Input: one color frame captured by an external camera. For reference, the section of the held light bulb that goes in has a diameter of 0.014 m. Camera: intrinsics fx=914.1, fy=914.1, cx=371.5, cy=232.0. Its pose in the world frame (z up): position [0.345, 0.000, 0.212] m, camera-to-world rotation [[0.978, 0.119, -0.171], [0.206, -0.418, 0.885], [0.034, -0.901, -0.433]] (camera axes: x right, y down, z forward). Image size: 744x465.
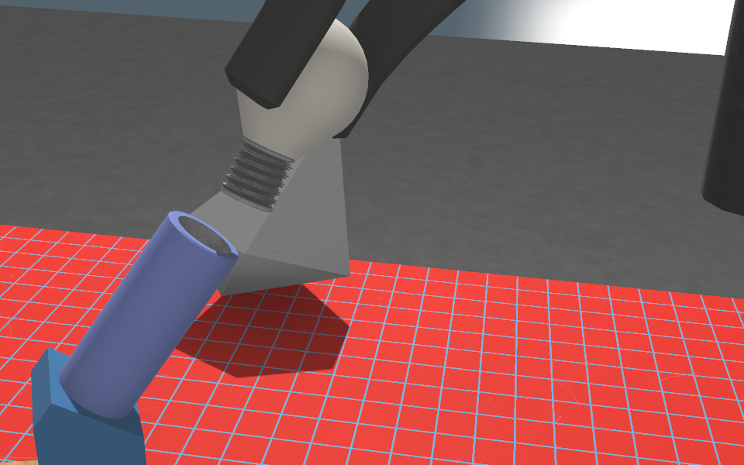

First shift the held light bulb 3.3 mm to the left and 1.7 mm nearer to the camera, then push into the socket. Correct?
No. Tilt the held light bulb's rear end 10.6° to the right and 5.5° nearer to the camera, pivoting on its leading end. Then make that move, and guide it straight in.
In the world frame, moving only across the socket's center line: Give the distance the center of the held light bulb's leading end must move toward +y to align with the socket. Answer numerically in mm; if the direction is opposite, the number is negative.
-1.8
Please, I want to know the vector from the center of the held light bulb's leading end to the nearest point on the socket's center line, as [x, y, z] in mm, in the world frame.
[-2.4, -1.8, 2.2]
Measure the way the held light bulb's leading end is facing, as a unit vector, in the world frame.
[-0.32, -0.38, -0.87]
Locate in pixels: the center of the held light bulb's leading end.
(246, 201)
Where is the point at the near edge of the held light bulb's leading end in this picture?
(243, 203)
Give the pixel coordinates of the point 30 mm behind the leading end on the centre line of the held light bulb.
(298, 85)
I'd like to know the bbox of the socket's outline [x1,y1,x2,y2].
[178, 216, 231, 253]
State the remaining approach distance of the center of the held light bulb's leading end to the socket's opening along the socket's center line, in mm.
12.1 mm
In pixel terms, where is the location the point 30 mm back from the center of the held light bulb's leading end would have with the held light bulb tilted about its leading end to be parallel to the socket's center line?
(318, 98)
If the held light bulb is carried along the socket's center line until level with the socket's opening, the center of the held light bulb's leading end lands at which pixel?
(217, 241)
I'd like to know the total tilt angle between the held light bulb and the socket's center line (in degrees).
11.9°
